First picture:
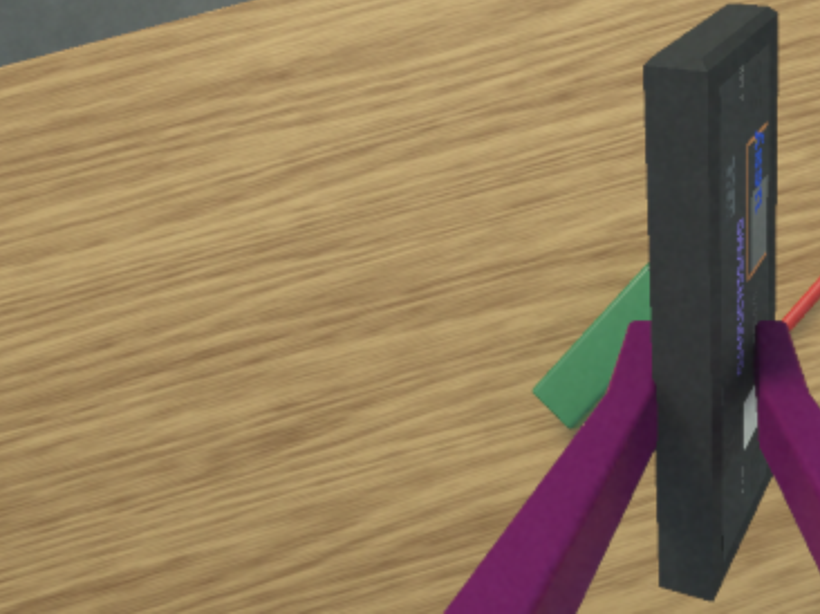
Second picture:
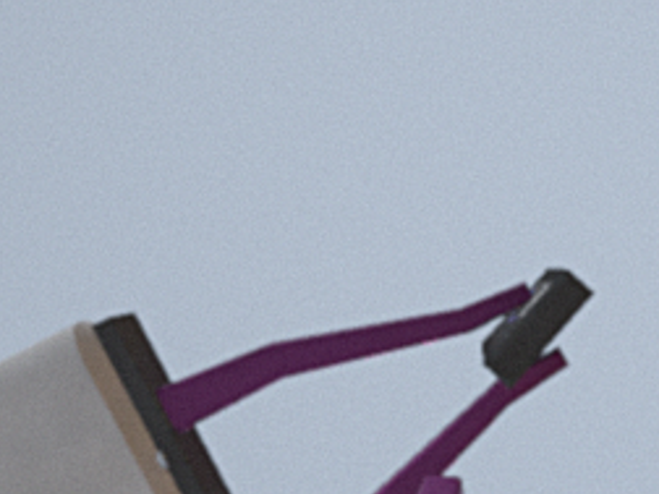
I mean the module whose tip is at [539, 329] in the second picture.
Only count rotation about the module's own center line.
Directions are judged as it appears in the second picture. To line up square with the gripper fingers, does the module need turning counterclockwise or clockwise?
clockwise

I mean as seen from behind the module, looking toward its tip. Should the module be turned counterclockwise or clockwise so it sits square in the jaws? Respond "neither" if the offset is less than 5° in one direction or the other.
counterclockwise
